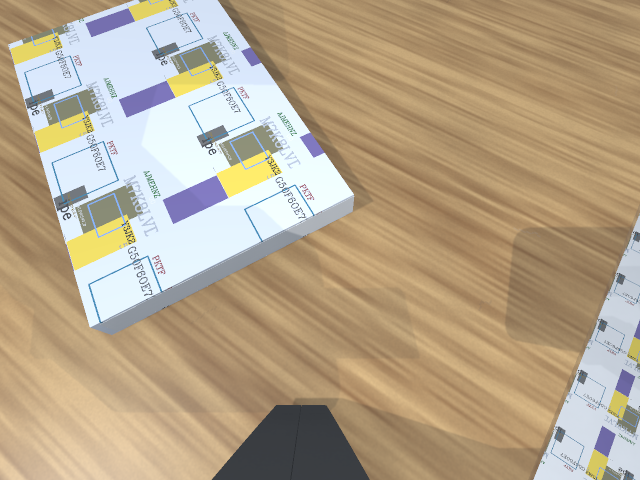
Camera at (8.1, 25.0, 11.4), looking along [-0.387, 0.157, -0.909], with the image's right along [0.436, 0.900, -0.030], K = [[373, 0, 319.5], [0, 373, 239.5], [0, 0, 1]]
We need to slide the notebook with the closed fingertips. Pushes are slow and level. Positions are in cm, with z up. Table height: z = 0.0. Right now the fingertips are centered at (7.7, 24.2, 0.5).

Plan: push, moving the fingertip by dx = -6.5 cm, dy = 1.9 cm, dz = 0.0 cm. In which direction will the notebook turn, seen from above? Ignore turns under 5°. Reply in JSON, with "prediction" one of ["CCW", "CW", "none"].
{"prediction": "CCW"}

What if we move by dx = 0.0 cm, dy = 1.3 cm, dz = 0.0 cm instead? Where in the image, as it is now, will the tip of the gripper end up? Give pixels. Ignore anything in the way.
(346, 386)

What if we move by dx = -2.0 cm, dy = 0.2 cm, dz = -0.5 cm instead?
(282, 339)
